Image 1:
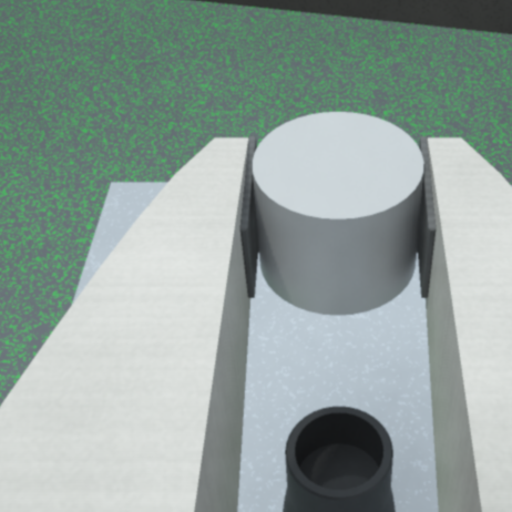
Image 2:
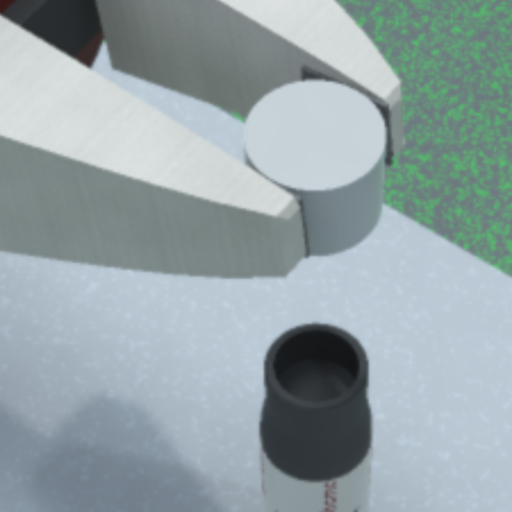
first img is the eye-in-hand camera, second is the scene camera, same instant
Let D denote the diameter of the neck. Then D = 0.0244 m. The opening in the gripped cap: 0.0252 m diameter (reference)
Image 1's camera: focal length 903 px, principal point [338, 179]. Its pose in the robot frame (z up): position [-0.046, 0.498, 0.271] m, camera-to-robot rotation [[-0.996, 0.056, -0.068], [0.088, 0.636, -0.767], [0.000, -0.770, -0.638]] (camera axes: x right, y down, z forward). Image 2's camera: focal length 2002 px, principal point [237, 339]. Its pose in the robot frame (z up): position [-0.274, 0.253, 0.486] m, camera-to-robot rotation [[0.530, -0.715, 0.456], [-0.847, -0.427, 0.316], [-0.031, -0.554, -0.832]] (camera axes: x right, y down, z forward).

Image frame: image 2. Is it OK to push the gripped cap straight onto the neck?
Not yet. Shift the gripped cap 1 mm right and 1 mm to the near side. Then slide it straight on.
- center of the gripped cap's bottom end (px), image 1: [337, 257]
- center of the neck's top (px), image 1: [339, 449]
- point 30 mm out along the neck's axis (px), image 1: [339, 364]
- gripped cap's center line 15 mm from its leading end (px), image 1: [338, 194]
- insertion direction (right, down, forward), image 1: [0.00, 0.77, 0.64]
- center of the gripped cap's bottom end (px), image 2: [314, 202]
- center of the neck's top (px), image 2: [316, 365]
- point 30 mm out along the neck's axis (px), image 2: [316, 291]
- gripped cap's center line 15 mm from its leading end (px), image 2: [314, 157]
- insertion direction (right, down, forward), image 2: [0.03, 0.55, 0.83]
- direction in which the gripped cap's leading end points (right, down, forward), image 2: [0.03, 0.55, 0.83]
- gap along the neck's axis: 61 mm
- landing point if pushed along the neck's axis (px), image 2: [314, 362]
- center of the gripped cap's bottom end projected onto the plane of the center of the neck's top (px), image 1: [337, 453]
